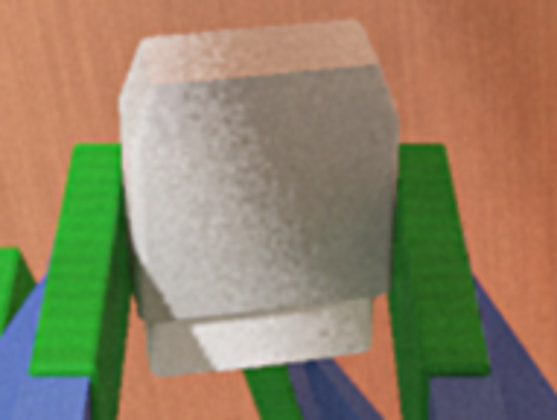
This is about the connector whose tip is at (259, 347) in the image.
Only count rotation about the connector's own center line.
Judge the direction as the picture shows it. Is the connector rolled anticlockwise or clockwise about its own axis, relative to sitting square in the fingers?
anticlockwise

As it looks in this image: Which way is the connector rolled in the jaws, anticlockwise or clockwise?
anticlockwise

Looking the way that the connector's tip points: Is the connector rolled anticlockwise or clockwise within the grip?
anticlockwise

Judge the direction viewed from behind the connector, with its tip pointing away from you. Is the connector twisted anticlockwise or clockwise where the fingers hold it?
anticlockwise
